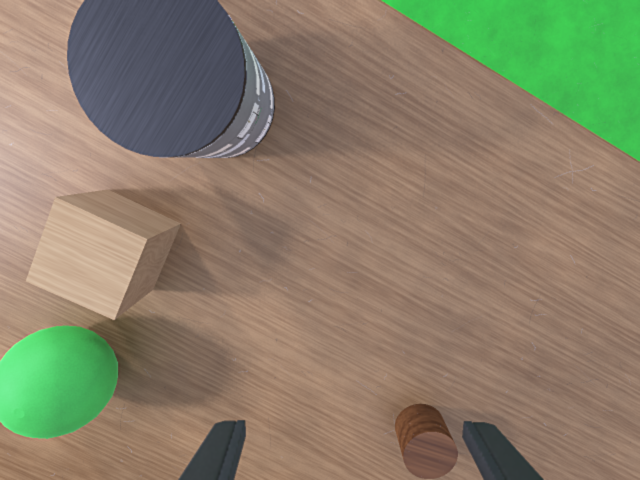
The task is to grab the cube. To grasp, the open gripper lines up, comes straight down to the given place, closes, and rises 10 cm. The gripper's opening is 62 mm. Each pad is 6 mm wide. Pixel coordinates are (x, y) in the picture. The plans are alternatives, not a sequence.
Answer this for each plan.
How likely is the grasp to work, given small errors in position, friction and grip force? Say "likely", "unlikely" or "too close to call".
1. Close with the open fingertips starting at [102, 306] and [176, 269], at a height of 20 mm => unlikely
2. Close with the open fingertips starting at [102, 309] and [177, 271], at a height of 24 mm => unlikely
